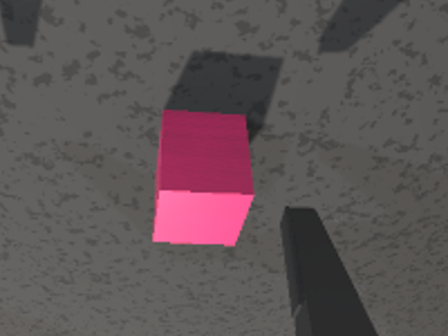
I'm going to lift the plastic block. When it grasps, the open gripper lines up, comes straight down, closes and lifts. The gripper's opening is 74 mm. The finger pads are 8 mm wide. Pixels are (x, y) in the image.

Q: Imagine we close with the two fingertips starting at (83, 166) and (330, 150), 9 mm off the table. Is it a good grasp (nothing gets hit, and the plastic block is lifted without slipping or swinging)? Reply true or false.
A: true
